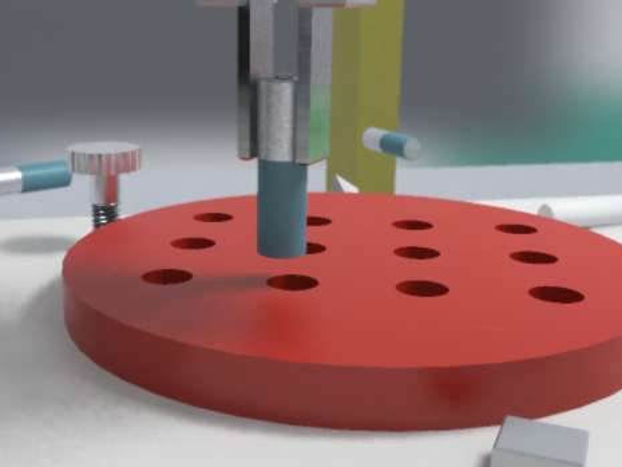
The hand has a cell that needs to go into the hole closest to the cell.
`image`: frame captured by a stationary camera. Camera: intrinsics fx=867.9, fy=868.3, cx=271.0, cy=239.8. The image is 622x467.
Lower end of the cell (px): (281, 252)
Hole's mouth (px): (292, 282)
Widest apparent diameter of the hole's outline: 53 px
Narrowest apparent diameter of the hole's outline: 16 px
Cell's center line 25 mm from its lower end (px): (282, 168)
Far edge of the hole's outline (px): (292, 274)
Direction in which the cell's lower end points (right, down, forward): [-0.01, 0.96, 0.26]
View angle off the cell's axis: 74°
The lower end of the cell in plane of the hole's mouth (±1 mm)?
No
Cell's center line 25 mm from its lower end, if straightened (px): (282, 168)
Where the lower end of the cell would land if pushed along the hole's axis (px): (281, 280)
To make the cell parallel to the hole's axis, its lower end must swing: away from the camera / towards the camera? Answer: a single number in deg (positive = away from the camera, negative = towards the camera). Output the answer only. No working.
0
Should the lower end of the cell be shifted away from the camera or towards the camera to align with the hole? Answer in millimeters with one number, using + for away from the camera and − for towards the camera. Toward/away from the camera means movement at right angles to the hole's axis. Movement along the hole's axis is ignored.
-1
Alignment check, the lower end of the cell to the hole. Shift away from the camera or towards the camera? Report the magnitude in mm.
1 mm towards
